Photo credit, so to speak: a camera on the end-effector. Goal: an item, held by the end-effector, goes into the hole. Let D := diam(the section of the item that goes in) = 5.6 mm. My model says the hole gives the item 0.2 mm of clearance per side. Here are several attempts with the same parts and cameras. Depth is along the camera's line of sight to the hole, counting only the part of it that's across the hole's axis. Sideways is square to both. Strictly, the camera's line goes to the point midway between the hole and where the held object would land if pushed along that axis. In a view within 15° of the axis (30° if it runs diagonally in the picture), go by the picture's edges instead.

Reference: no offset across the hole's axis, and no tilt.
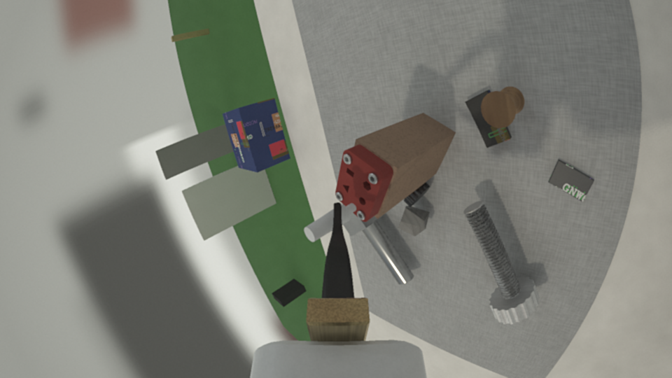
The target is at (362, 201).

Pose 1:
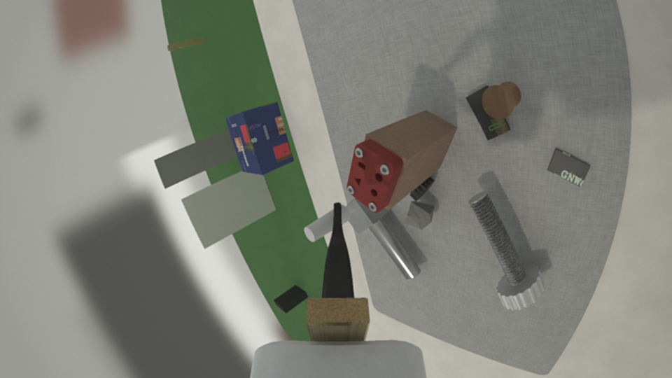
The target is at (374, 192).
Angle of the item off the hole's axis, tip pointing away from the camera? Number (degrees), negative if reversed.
-0.9

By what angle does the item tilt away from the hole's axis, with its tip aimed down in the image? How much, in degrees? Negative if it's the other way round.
1.0

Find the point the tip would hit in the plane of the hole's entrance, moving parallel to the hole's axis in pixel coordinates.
(374, 193)

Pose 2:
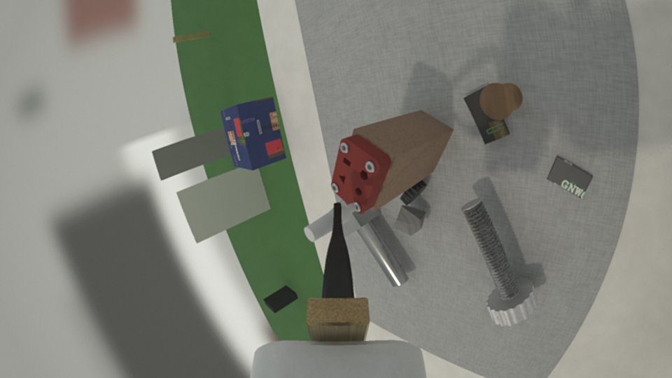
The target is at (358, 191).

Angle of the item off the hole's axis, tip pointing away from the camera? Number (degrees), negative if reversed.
-2.1

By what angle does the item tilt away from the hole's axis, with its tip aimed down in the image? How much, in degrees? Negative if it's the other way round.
-2.0

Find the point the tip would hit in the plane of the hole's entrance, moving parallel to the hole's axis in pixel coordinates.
(360, 202)

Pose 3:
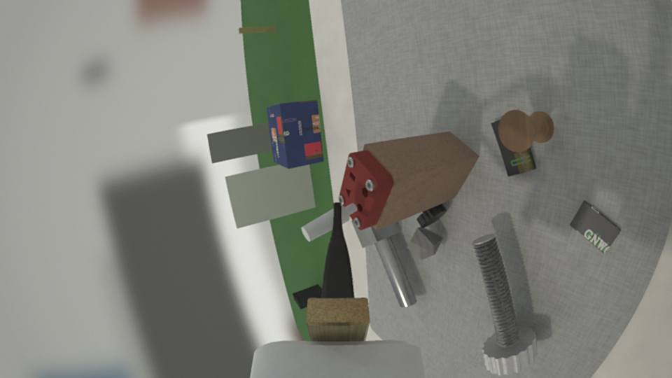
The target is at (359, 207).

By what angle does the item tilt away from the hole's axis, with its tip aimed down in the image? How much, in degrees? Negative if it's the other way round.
-11.3

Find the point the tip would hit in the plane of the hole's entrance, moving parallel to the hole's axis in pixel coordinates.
(359, 205)

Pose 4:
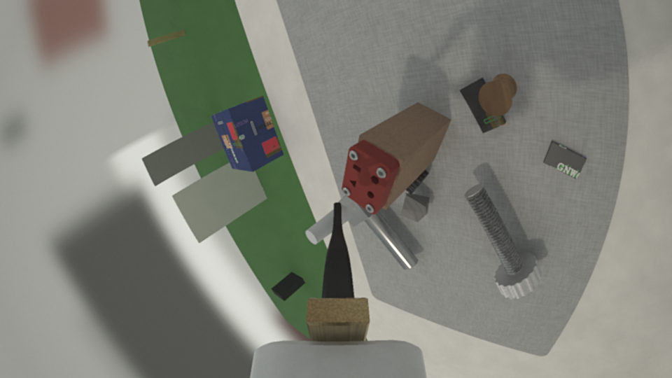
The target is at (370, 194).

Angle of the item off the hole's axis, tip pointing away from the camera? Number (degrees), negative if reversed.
-1.3

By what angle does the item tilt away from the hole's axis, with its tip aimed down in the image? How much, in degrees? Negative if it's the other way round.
1.8

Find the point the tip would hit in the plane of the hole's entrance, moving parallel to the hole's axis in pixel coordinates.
(368, 192)

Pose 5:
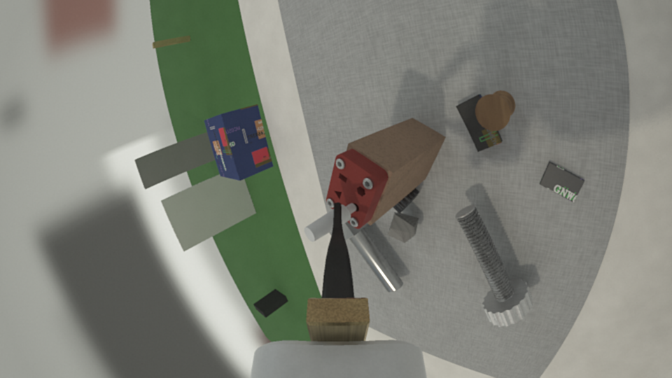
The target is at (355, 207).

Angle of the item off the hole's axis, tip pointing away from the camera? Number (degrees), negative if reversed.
-4.9

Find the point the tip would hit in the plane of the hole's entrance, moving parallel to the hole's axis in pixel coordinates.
(353, 206)

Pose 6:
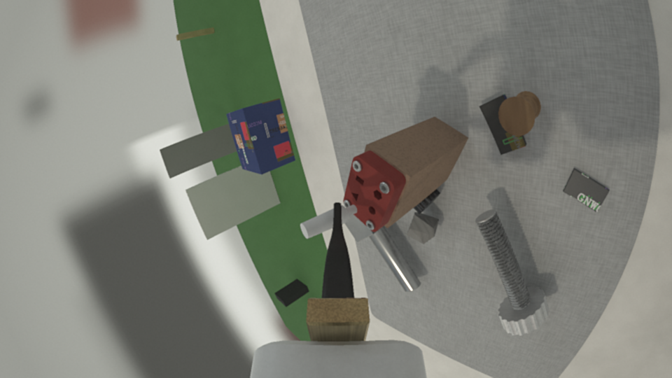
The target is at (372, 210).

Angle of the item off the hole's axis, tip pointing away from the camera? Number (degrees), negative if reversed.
-6.5

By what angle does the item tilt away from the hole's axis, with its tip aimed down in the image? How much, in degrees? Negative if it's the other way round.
6.9

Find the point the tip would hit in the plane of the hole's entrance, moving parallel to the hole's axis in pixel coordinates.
(360, 204)

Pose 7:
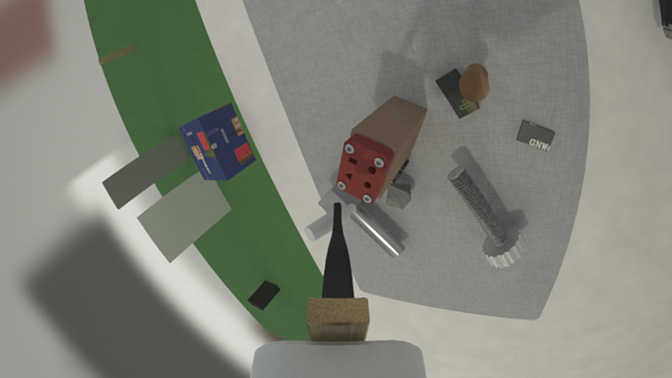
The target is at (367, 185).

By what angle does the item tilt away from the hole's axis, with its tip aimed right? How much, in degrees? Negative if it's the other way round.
15.8

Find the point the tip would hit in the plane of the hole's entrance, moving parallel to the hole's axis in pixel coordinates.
(369, 185)
